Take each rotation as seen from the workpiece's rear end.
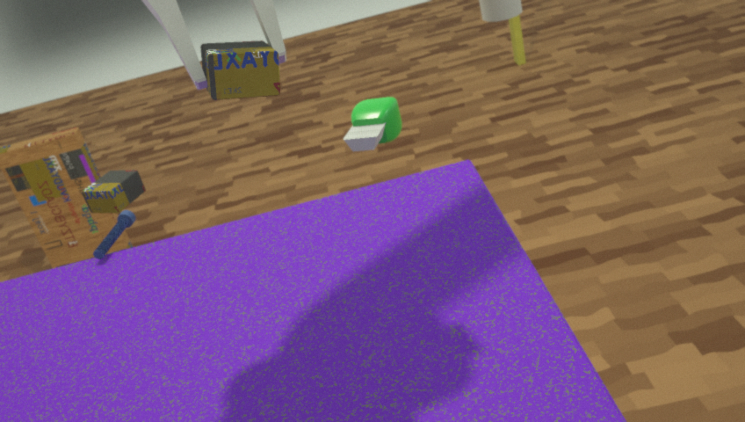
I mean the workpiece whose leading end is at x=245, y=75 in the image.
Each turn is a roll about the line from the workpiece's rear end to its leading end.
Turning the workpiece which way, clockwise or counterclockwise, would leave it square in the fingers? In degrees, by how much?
Clockwise, 14°

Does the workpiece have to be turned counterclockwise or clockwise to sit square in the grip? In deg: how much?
Clockwise, 14°
